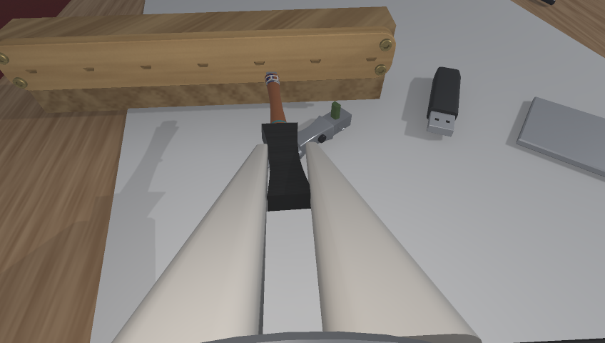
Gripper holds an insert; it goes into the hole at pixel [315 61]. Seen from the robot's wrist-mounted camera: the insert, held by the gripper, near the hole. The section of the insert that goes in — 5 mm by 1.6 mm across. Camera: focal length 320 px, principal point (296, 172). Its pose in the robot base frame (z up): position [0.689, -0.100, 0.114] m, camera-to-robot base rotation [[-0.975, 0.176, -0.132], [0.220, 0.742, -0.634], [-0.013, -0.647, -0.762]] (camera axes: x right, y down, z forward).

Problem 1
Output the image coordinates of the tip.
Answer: (271, 73)
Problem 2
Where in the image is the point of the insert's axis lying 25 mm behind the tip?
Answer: (275, 100)
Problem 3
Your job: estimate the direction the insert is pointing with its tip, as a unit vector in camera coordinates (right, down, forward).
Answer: [-0.12, -0.68, 0.72]
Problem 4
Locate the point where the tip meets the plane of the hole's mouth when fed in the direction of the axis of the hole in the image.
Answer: (271, 63)
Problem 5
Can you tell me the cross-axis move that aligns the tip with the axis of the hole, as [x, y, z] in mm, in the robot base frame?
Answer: [-21.3, 3.8, 0.0]
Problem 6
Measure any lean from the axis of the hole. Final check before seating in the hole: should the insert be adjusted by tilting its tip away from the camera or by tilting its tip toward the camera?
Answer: It should be adjusted by tilting its tip 6° toward the camera.
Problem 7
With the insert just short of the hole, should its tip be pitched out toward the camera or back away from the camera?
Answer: Out toward the camera
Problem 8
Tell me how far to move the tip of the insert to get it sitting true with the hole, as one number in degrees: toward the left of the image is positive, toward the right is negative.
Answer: -5°
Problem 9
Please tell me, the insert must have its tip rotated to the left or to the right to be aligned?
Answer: To the right.
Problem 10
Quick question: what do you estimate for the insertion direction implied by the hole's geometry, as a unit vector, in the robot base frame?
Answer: [-0.18, -0.98, 0.00]
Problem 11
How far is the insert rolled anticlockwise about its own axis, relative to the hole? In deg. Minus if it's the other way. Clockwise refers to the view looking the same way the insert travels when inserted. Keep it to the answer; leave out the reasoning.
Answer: -4
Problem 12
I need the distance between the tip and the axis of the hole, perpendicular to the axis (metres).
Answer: 0.022
